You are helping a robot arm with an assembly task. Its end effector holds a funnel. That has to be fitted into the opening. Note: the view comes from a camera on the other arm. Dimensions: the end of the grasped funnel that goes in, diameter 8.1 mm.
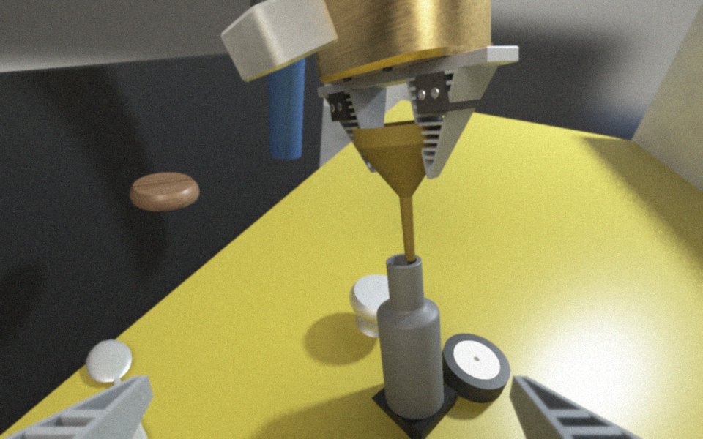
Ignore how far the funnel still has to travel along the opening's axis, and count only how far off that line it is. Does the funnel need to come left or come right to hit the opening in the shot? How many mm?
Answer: Left, 4.3 mm
